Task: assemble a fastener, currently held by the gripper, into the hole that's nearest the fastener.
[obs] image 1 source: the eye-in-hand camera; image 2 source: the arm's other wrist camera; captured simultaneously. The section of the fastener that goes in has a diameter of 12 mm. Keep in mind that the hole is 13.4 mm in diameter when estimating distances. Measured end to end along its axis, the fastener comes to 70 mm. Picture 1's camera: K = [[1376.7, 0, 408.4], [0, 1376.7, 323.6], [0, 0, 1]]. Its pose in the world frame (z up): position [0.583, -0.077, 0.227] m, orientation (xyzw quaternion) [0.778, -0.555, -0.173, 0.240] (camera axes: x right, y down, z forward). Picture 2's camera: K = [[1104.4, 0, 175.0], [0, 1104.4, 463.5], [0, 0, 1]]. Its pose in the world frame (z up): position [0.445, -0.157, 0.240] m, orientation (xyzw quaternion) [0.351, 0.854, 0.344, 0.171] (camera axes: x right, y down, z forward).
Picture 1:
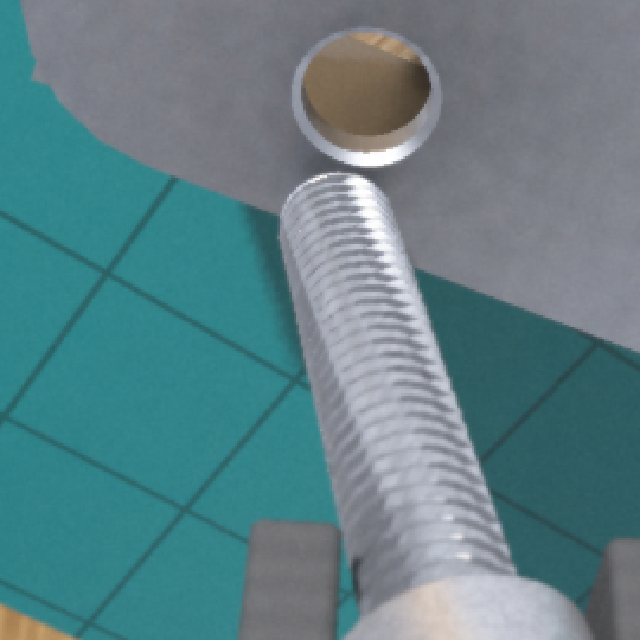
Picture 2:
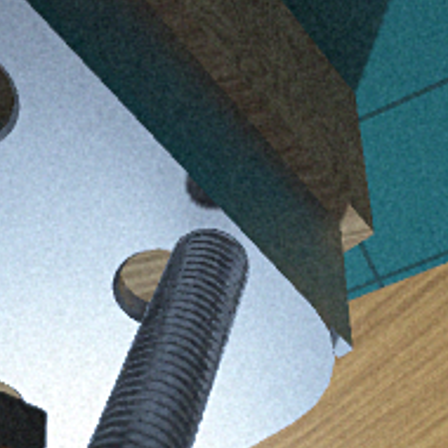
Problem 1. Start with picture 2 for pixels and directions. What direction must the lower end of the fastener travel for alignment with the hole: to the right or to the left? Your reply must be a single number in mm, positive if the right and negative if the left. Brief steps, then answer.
Tip at (211, 262), hole at (160, 289)
Gap along the axis ≈ 5.1 mm
Pushed straight in, it lands at (212, 243)
Its miss has a component of 47.4 px to the right
Scale that way ≈ 6.53 px/mm
Offset = 47.4 / 6.53 = 7.3 mm
Answer: -7.3

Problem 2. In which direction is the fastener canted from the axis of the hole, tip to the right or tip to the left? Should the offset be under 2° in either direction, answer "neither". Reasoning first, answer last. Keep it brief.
Tip at (211, 262)
30 mm back along its center line: (167, 378)
If it were straight, that would be at (204, 398)
The difference has a component of 39.1 px to the left
At about 7.86 px/mm, that's 39.1 / 7.86 = 5.0 mm
Its rear end leans asin(5.0 / 30) = 10° that way, so its tip points to the right
Answer: right

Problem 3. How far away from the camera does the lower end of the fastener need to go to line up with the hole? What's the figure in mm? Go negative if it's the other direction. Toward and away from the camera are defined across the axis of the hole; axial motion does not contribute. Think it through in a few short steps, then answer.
Picture 2: tip at (211, 262), hole at (160, 289)
Picture 1: tip at (334, 220), hole at (366, 98)
Let g be the gap along the axis, d the offset away from picture 2's camera, and s the offset to the right in picture 2
s ≈ 7.3 mm
In picture 2 it looks -4.6 mm out along the axis: 0.59 g + 0.81 d - 0.03 s = -4.6
In picture 1 it looks 12.5 mm out along the axis: 0.43 g - 0.81 d + 0.4 s = 12.5
Solving: g = 5.1 mm, d = -9.1 mm
Answer: 9.1

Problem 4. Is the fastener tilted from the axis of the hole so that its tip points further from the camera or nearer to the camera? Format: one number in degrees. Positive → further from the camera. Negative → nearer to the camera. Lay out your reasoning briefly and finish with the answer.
Tip at (211, 262)
30 mm back along its center line: (167, 378)
If it were straight, that would be at (204, 398)
The difference has a component of 14.7 px nearer to the camera
At about 5.92 px/mm, that's 14.7 / 5.92 = 2.5 mm
Its rear end leans asin(2.5 / 30) = 5° that way, so its tip points further from the camera
Answer: 5
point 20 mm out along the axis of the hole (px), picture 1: (360, 195)
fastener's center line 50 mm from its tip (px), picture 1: (429, 564)
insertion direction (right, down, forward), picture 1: [0.00, -0.56, 0.83]
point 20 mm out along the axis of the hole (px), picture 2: (152, 372)
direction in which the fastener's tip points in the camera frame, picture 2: [0.21, -0.63, 0.75]
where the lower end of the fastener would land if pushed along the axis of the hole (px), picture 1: (337, 196)
